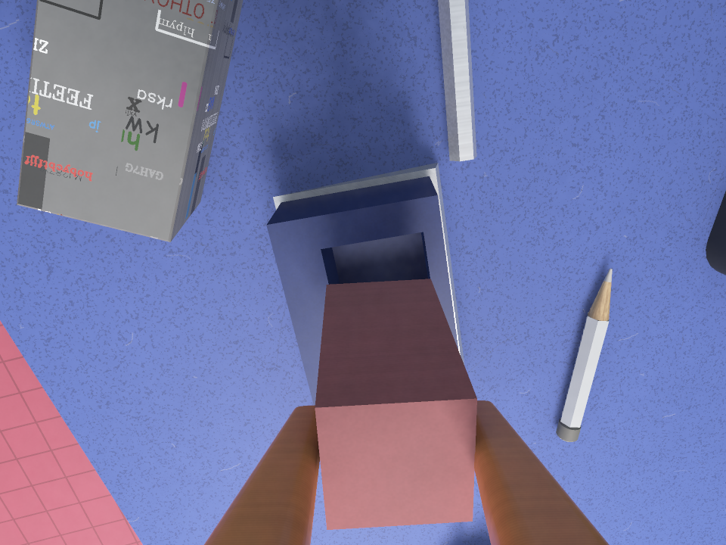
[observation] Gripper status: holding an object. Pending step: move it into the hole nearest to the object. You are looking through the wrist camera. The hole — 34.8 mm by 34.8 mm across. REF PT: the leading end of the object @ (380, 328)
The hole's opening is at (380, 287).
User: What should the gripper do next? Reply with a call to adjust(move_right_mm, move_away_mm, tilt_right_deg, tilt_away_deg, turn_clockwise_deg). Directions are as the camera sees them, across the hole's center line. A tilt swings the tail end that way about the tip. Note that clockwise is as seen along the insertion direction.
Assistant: adjust(0.2, -4.5, -3, 1, -8)
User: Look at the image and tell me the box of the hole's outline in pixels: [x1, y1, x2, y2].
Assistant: [320, 231, 437, 338]
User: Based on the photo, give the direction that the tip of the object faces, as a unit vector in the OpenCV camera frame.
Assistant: [-0.03, -0.37, 0.93]
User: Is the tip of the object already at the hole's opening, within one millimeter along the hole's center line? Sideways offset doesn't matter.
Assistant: no
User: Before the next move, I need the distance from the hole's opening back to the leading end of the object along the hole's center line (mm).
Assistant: 21 mm
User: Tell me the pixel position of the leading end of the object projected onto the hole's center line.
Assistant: (380, 315)
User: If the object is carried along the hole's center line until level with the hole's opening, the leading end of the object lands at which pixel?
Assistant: (380, 299)
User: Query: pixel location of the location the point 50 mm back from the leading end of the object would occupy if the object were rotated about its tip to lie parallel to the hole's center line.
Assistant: (382, 434)
